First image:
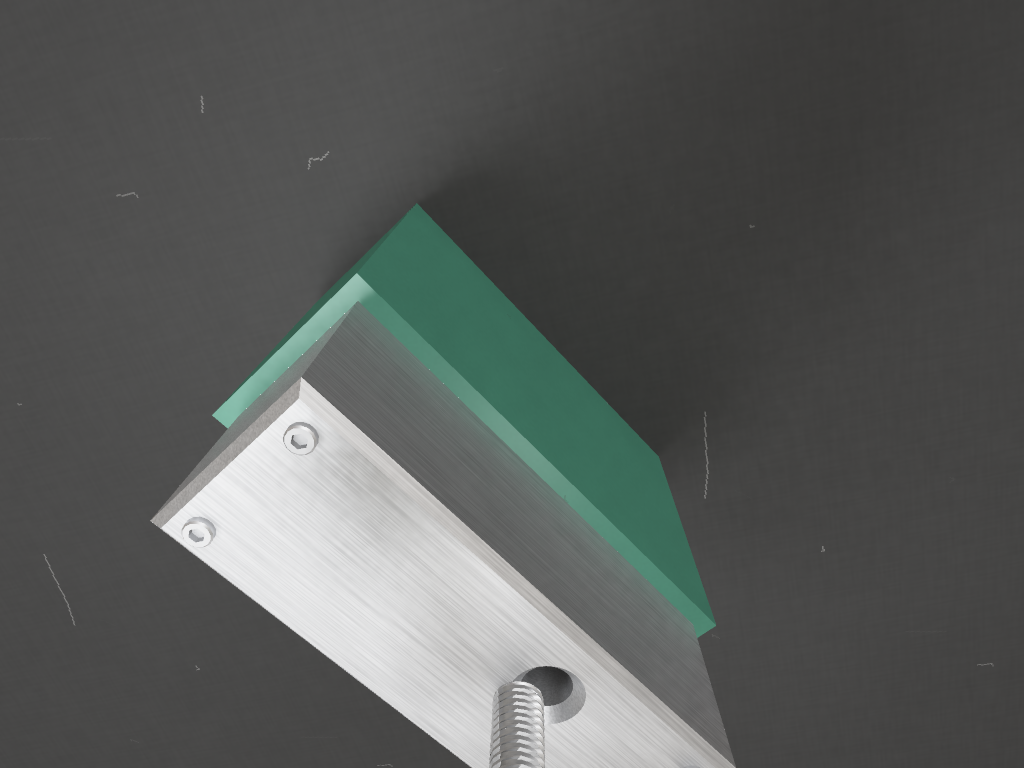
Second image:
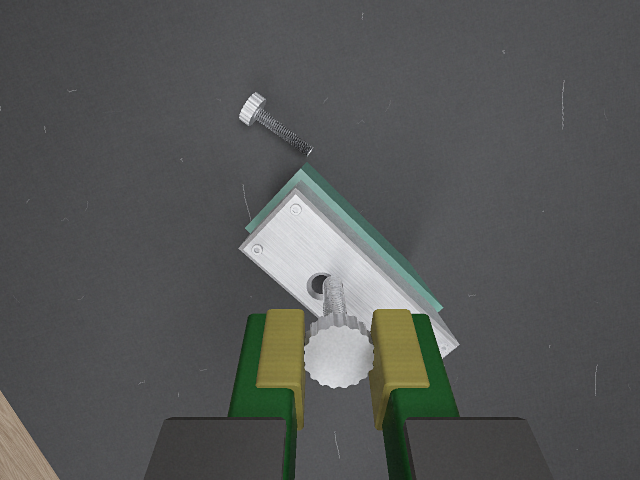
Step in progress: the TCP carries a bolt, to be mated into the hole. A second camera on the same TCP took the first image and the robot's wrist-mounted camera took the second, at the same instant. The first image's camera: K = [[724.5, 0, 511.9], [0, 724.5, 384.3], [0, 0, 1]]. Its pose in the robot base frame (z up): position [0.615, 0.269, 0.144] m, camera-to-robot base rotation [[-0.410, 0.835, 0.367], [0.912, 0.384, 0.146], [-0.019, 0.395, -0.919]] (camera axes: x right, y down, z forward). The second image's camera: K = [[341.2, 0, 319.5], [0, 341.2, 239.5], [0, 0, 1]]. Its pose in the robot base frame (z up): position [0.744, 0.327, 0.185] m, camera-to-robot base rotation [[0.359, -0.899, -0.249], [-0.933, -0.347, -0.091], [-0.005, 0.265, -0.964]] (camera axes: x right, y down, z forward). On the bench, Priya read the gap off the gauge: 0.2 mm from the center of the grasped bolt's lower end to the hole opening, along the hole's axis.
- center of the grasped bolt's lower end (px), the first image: (518, 699)
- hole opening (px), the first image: (546, 695)
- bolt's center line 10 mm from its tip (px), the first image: (517, 754)
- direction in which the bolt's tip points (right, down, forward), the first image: [0.02, -0.38, 0.93]
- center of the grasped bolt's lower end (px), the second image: (332, 284)
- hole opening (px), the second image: (321, 286)
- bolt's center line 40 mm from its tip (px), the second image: (337, 343)
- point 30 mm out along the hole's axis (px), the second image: (321, 324)
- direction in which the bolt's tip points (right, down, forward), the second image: [0.00, -0.28, 0.96]
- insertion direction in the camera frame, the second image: [0.00, -0.27, 0.96]
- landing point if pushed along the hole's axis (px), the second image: (332, 284)
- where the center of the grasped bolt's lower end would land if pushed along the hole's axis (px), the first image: (518, 697)
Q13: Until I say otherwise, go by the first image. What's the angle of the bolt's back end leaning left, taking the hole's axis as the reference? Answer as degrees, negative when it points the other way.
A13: 0
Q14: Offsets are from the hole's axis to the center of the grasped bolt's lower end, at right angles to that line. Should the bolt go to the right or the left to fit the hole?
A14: It should go to the right.
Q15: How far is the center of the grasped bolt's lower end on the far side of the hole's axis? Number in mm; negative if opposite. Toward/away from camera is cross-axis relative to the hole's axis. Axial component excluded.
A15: 0.5
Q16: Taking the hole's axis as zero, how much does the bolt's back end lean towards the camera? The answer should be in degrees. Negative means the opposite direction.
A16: 1
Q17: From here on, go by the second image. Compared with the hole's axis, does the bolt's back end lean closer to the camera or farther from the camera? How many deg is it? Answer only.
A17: farther, 1 degree
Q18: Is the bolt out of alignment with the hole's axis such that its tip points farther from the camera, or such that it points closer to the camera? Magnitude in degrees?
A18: closer, 1 degree
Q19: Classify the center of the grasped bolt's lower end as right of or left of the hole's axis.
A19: right
